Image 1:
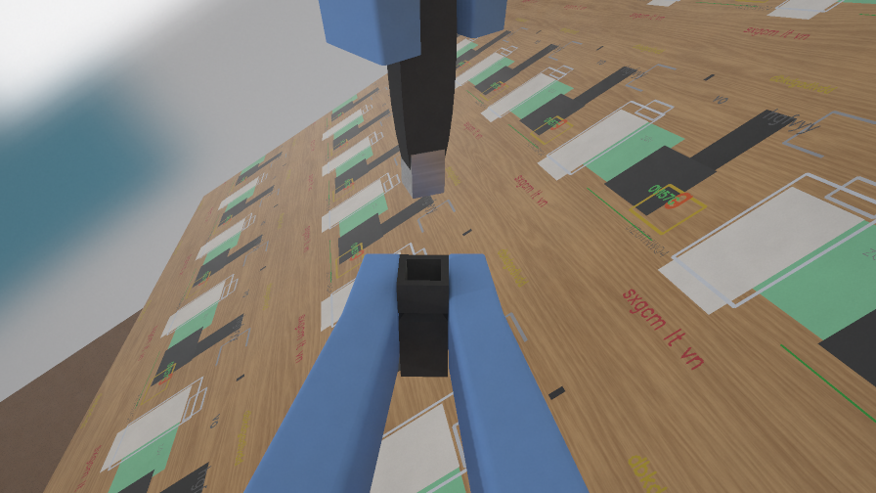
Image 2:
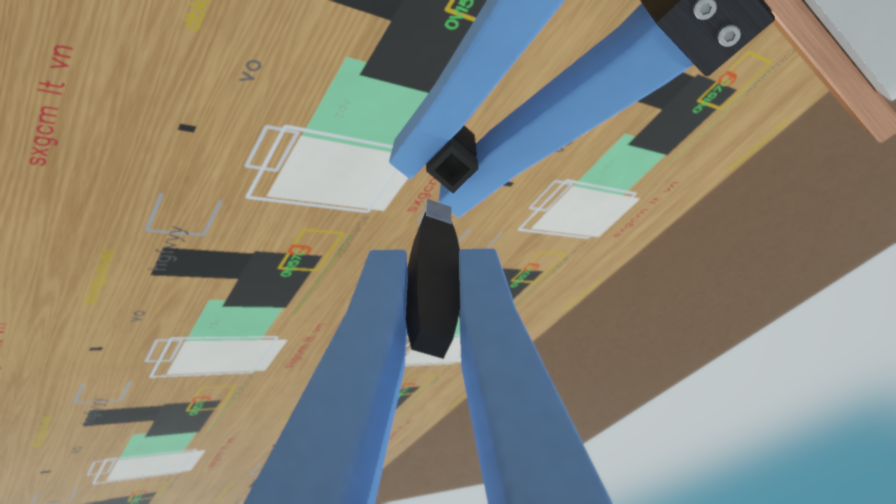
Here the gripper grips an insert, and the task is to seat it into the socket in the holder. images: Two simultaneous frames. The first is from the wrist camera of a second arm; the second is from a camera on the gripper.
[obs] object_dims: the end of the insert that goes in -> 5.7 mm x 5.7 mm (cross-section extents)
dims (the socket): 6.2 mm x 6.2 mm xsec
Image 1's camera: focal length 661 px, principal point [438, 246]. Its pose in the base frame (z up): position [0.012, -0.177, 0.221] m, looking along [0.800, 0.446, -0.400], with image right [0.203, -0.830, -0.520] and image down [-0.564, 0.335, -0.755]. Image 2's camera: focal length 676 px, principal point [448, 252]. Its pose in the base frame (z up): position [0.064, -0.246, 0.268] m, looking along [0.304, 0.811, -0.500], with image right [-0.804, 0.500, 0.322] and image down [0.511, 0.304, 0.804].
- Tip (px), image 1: [422, 188]
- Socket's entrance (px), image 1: [423, 269]
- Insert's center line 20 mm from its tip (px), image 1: [421, 75]
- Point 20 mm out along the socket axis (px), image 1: [421, 168]
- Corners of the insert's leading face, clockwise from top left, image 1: [401, 183], [432, 177], [444, 193], [412, 199]
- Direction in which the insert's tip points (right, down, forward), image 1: [0.00, 0.82, 0.58]
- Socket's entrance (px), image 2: [452, 170]
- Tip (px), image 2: [434, 212]
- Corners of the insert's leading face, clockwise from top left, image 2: [427, 198], [451, 206], [442, 227], [418, 219]
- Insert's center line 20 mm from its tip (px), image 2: [433, 260]
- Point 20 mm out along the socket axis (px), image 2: [453, 209]
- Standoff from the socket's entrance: 12.8 mm
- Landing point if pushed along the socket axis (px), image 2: [435, 187]
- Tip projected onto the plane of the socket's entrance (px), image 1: [423, 249]

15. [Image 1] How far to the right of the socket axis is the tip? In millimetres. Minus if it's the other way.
0.2

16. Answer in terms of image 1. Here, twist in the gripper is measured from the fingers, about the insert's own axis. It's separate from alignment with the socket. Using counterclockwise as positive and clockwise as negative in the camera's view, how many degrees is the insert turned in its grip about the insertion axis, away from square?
-21°

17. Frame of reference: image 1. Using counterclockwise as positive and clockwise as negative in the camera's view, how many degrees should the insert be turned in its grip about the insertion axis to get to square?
+21°

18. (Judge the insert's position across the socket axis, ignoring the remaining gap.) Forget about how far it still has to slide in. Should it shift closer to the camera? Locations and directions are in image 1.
Yes

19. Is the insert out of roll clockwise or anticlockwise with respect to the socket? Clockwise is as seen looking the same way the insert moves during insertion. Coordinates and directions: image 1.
Anticlockwise

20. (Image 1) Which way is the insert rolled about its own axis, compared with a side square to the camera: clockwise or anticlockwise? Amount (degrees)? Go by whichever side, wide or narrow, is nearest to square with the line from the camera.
19° anticlockwise

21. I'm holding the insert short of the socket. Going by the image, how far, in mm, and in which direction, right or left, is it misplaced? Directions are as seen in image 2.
4.1 mm, left

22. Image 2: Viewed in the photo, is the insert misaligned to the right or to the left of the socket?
Left
